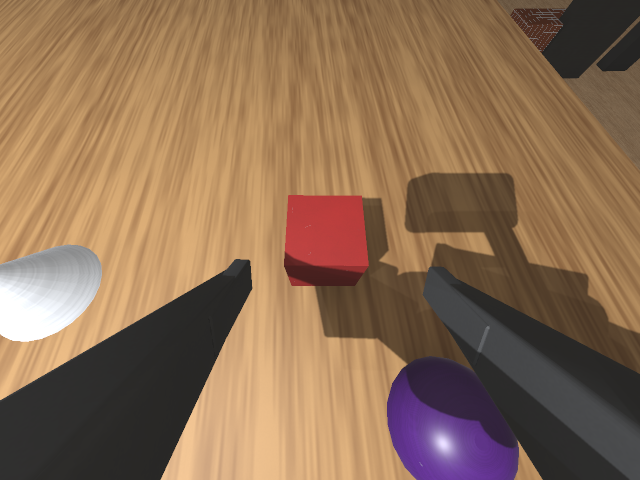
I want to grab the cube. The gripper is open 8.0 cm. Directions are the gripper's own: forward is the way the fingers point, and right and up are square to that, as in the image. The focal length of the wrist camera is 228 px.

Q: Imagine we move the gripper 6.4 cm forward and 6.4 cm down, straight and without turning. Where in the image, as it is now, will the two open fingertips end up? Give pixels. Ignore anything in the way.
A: (279, 305) and (376, 309)

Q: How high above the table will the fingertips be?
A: -2.9 cm

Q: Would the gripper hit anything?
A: Yes.

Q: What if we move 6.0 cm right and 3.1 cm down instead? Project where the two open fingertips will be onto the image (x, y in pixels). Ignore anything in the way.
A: (373, 333) and (529, 338)

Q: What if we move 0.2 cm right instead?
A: (255, 274) and (428, 281)

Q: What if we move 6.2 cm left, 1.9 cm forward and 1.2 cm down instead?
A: (152, 272) and (296, 277)

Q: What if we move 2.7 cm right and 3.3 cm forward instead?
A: (313, 249) and (447, 254)

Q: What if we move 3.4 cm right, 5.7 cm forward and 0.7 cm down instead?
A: (323, 245) and (436, 249)

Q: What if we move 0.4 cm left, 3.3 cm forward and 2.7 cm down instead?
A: (263, 286) and (388, 290)

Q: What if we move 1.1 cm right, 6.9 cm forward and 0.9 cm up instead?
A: (292, 218) and (402, 223)
